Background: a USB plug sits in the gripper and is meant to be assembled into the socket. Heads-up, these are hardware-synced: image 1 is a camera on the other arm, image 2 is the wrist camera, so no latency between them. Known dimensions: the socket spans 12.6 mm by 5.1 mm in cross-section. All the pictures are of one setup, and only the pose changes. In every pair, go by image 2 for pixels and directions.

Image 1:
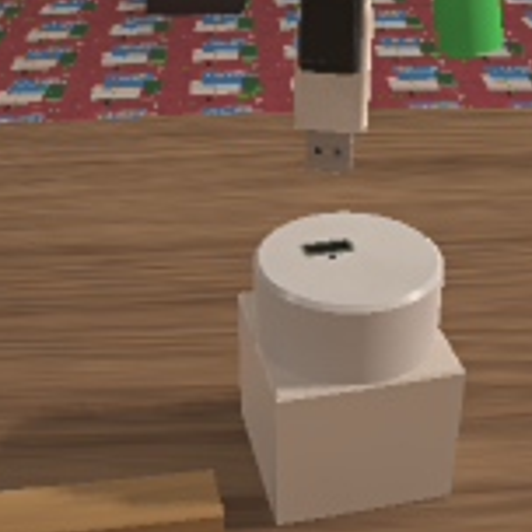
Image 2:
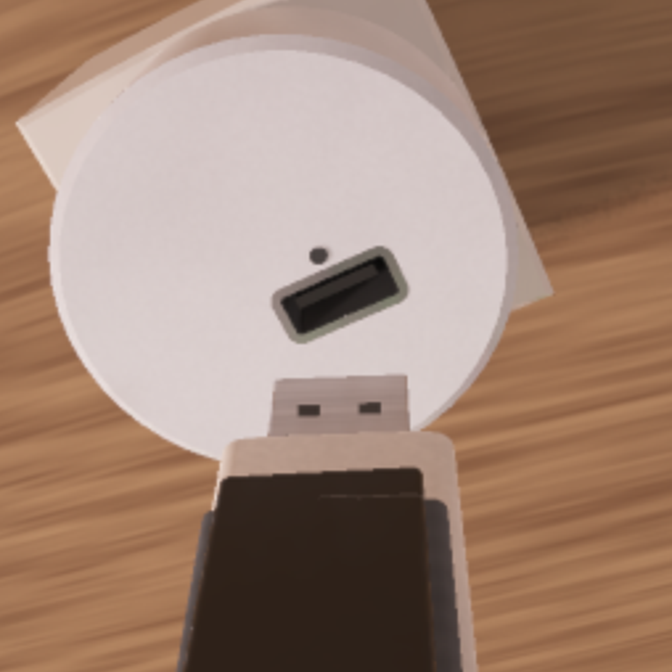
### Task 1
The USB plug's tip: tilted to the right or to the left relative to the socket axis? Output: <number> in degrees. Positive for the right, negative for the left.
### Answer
1
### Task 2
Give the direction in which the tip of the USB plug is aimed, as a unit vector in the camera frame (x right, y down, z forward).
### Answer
[0.00, -0.67, 0.75]
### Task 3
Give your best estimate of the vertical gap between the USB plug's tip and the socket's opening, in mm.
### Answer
24.3

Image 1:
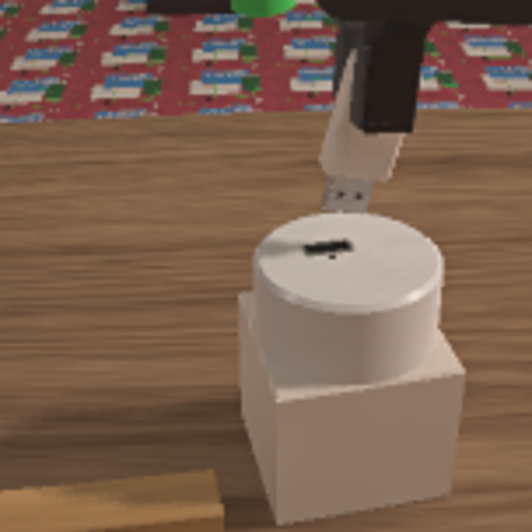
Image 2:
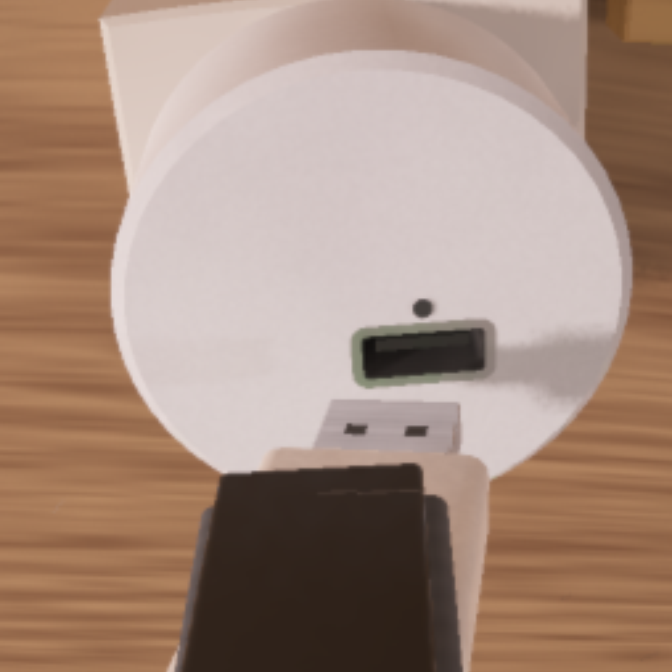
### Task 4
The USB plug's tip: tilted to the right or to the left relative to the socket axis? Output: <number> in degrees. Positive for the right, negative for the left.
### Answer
12
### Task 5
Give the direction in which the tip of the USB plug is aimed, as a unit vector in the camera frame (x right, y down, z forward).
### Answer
[0.16, -0.61, 0.78]
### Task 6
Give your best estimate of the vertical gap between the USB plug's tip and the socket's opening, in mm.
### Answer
11.9

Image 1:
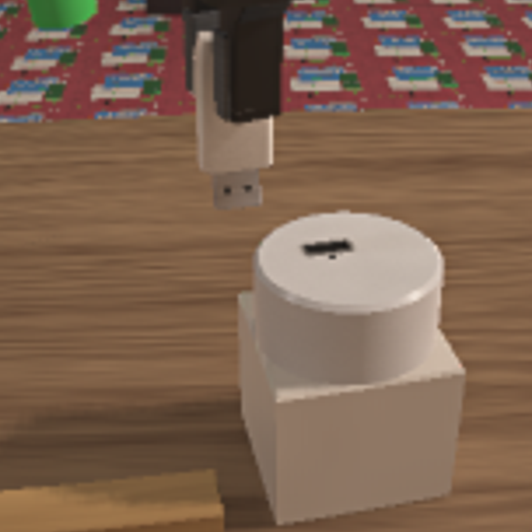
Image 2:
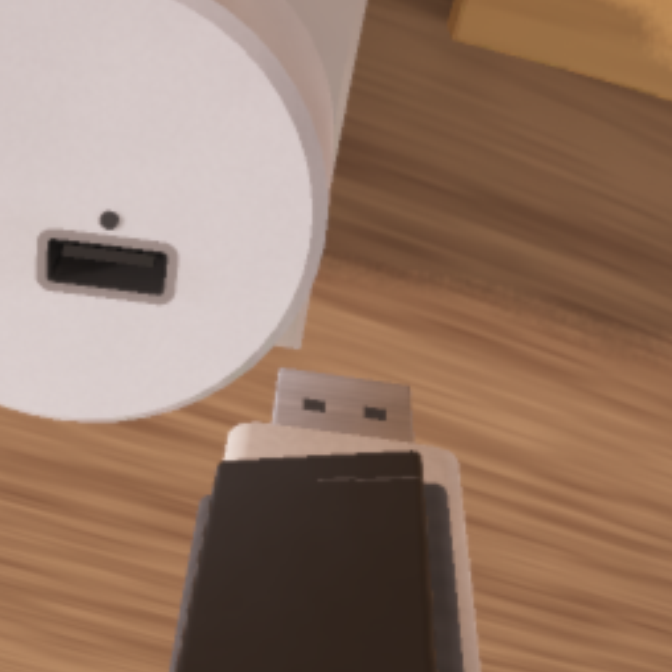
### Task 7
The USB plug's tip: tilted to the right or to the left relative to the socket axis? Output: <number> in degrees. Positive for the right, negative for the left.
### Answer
0
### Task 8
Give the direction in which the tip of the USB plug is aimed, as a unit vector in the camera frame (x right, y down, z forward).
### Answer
[0.00, -0.67, 0.75]
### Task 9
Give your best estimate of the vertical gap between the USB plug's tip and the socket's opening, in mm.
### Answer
15.8

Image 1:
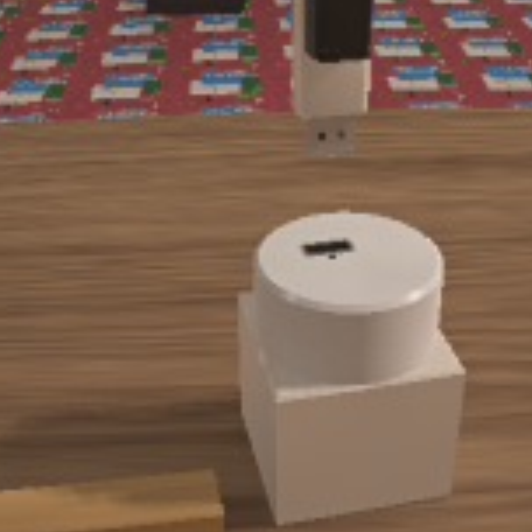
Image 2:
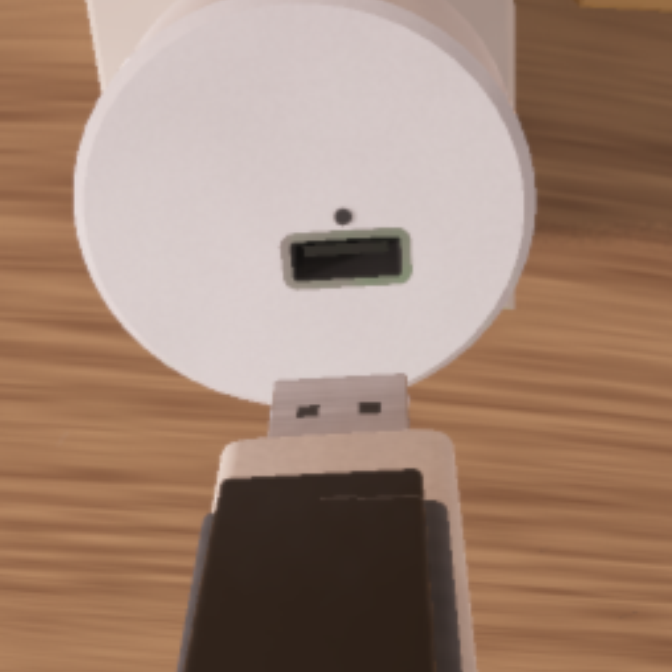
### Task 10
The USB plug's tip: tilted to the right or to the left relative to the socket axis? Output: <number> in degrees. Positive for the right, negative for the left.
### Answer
0
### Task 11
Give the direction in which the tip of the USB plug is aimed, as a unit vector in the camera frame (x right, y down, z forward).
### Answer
[0.00, -0.67, 0.75]
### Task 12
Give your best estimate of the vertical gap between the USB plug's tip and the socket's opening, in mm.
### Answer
29.3

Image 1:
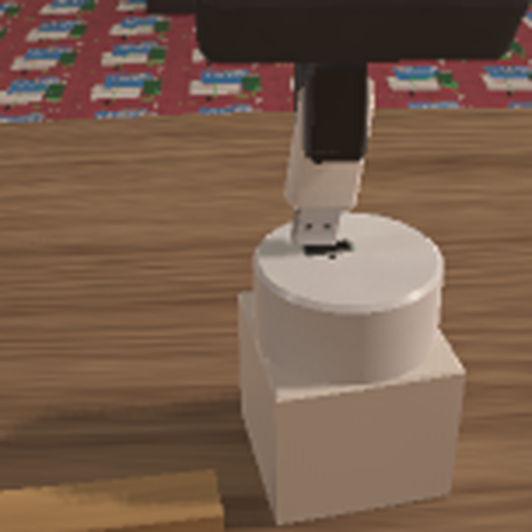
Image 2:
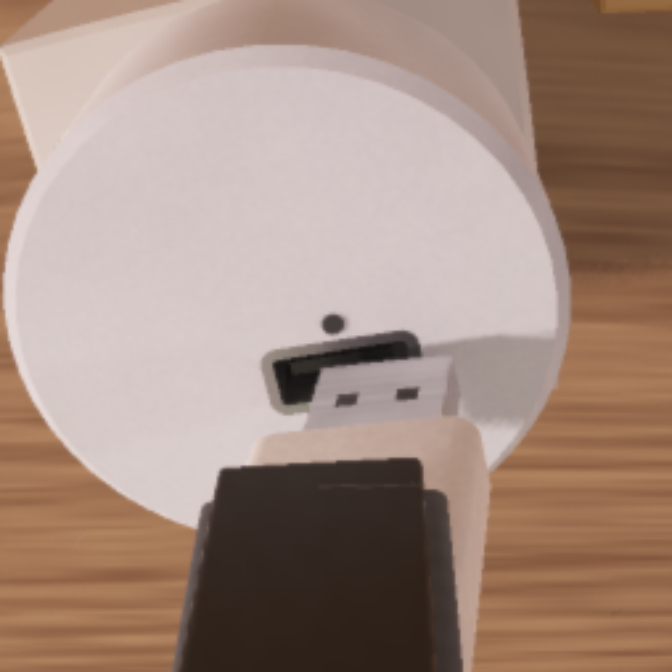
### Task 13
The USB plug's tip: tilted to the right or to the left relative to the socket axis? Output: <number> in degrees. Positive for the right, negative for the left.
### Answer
9
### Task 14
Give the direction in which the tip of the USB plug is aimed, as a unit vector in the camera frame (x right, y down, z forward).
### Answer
[0.15, -0.70, 0.70]
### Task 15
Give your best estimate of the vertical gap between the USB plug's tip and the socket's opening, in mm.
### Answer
2.6

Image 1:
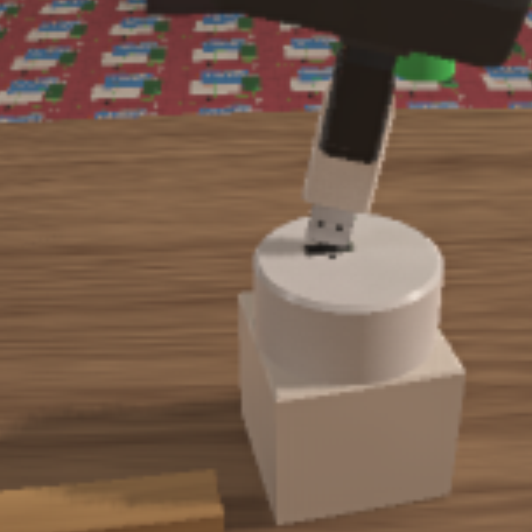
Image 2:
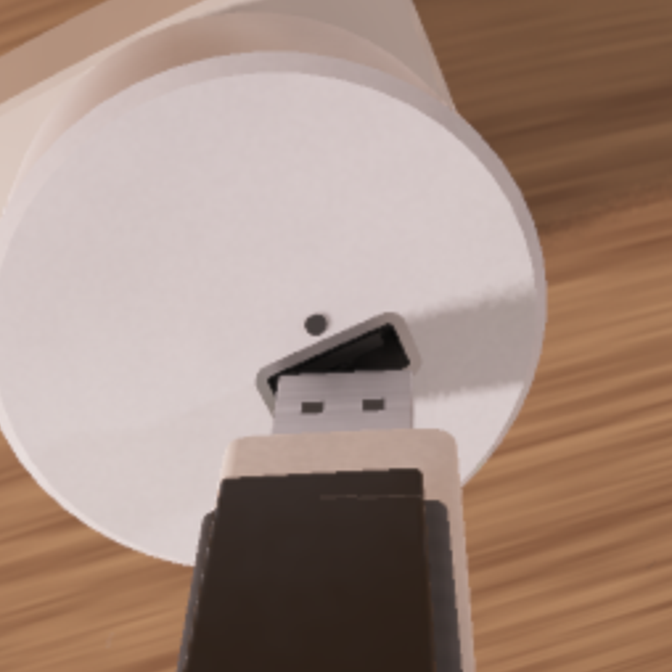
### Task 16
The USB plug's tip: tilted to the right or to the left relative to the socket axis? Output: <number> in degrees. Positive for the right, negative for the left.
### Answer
12
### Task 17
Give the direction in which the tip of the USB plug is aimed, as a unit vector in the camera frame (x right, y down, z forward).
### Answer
[0.02, -0.67, 0.74]
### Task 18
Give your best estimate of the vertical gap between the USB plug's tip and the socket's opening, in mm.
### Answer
1.4
